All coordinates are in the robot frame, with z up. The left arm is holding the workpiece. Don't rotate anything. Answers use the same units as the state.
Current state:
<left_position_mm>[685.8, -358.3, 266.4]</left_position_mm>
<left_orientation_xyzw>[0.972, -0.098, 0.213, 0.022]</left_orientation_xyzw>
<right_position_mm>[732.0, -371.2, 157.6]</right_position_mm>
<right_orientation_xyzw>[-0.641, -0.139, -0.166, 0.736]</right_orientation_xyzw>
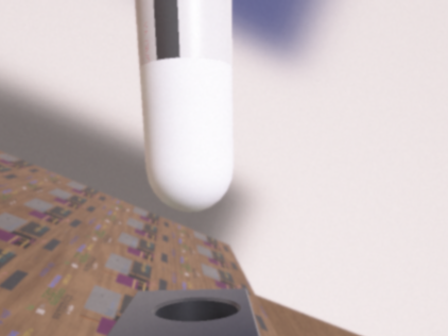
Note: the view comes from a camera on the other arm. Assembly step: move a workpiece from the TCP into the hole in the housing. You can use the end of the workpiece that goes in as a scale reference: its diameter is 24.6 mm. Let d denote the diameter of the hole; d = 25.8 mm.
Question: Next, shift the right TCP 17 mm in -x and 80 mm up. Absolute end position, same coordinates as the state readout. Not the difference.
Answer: [715.0, -371.2, 237.6]
